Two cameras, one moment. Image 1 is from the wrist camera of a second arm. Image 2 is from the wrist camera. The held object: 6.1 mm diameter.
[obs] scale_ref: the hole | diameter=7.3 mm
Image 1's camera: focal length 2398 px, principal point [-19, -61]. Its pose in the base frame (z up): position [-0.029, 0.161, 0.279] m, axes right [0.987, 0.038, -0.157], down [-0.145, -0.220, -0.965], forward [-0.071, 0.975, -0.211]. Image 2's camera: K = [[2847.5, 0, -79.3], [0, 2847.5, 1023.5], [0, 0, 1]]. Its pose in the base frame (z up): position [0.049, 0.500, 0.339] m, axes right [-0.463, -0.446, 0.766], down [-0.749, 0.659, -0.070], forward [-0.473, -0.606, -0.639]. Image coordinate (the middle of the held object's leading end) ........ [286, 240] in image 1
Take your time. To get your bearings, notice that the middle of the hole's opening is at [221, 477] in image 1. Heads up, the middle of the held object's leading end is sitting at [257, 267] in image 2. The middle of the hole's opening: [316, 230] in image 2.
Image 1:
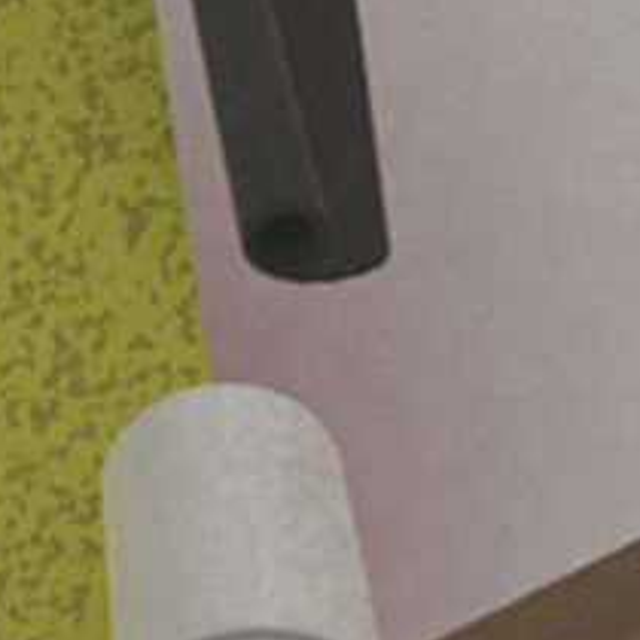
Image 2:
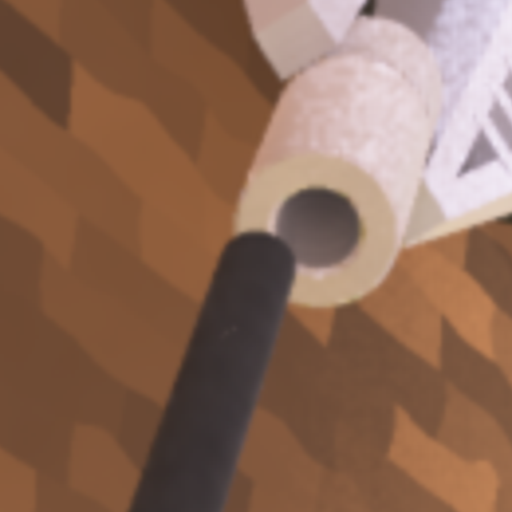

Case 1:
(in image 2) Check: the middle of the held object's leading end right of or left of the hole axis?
Left
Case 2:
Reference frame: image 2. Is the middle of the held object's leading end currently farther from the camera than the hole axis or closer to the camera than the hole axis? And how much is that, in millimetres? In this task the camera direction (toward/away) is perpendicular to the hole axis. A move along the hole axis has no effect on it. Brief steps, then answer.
Image 2: leading end at [257, 267], hole at [316, 230]
Image 1: leading end at [286, 240], hole at [221, 477]
Let g be the gap along the axis, d the offset away from image 2's camera, and s the offset to the right in image 2
s ≈ -3.5 mm
In image 2 it looks 4.0 mm out along the axis: 0.42 g + 0.91 d + 0.01 s = 4.0
In image 1 it looks 14.9 mm out along the axis: 0.63 g - 0.53 d + 0.56 s = 14.9
Solving: g = 22.0 mm, d = -5.7 mm
Answer: Closer, 5.7 mm
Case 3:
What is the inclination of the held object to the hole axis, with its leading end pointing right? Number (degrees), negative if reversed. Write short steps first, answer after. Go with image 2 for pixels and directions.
Leading end at [257, 267]
30 mm back along its center line: [194, 455]
If it were straight, that would be at [187, 450]
The difference has a component of 8.5 px right
At about 14.3 px/mm, that's 8.5 / 14.3 = 0.6 mm
Its rear end leans asin(0.6 / 30) = 1° that way, so its leading end points left
Answer: -1
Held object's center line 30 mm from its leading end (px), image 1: [235, 26]
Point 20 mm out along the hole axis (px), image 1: [194, 285]
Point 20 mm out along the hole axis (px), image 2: [279, 335]
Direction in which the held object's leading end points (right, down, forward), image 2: [0.23, -0.63, 0.74]
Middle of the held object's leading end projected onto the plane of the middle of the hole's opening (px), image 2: [300, 155]
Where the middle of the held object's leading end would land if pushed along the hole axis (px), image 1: [328, 445]
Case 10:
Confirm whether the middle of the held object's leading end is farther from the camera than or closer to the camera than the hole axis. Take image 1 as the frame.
Closer
